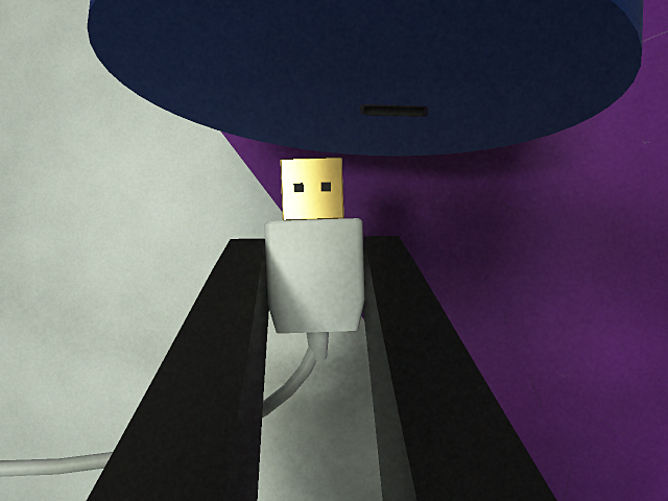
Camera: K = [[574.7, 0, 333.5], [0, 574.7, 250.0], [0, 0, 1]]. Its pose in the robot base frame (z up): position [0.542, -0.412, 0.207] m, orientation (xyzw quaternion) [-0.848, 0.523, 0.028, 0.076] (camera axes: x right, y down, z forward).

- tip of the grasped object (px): [311, 158]
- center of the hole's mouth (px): [393, 110]
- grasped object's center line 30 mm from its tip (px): [316, 310]
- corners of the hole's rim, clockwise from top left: [363, 105], [424, 107], [423, 115], [365, 113]
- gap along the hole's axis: 13.5 mm
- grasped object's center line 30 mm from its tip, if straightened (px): [299, 311]
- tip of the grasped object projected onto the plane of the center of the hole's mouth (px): [316, 92]

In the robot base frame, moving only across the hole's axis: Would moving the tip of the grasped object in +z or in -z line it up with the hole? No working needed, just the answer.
-z

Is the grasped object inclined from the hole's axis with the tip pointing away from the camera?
no

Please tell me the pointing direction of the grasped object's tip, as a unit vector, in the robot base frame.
[0.87, 0.46, 0.15]

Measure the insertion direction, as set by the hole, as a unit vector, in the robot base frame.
[0.92, 0.39, 0.00]

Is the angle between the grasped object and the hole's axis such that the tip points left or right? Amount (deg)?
left, 6°

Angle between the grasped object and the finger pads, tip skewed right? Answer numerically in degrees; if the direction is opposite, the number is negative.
-1

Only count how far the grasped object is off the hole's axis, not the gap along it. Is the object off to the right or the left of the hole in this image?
The left

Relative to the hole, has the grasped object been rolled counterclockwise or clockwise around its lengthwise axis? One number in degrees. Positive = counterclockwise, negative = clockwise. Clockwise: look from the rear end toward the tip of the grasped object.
-8

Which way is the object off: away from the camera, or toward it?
toward

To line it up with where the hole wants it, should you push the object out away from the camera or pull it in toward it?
Push out
